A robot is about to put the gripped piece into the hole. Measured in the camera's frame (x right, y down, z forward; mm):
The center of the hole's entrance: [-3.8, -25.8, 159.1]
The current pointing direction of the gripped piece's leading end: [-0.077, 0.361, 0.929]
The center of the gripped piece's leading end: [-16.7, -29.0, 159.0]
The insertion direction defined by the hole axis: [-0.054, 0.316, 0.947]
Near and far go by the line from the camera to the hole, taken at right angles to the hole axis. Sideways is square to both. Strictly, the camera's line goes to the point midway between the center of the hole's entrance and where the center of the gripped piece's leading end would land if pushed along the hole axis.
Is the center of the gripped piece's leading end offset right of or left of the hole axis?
left
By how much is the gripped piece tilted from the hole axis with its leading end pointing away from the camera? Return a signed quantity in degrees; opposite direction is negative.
-3
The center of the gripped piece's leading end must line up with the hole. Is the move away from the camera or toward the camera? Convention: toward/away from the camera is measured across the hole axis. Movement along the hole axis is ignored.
toward
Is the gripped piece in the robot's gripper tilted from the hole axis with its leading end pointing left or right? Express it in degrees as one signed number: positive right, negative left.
-1
